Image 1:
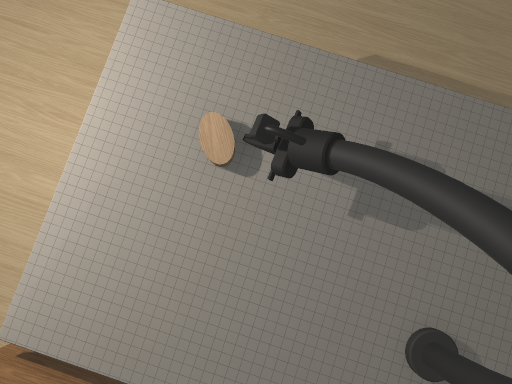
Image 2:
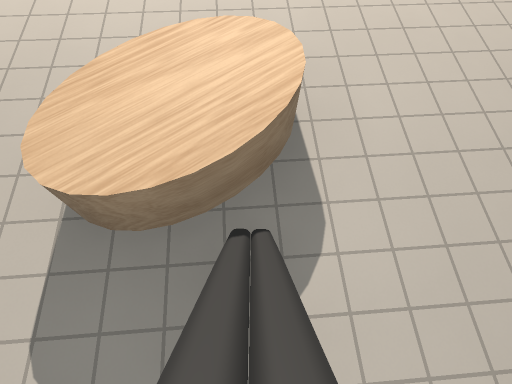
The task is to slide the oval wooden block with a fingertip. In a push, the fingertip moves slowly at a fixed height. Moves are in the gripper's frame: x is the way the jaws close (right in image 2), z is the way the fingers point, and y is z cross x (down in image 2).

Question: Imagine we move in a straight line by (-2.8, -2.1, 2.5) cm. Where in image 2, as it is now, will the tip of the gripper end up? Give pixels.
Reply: (179, 160)

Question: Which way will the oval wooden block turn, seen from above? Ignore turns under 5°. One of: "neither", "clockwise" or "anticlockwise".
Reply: clockwise
